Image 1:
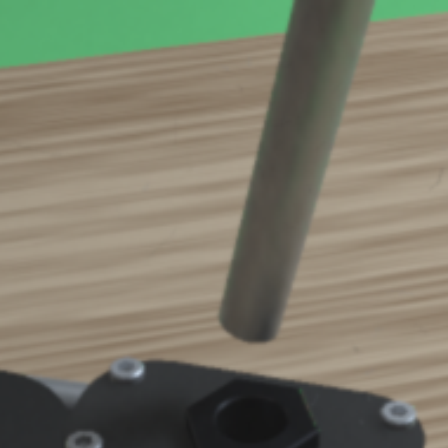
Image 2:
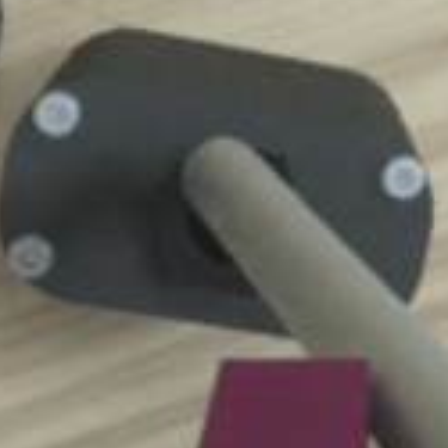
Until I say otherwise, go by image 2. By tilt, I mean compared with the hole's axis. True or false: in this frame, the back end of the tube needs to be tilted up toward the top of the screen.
True

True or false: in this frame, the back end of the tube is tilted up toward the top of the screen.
False

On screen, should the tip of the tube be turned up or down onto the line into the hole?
down

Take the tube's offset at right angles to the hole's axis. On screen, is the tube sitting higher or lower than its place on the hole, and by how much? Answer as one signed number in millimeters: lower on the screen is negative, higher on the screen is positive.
+9.0 mm

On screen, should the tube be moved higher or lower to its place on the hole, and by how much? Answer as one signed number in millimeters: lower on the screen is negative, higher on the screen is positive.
-9.0 mm

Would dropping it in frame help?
Yes

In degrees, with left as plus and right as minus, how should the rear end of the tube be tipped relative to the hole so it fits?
+15°

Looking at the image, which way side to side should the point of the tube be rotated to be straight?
Right
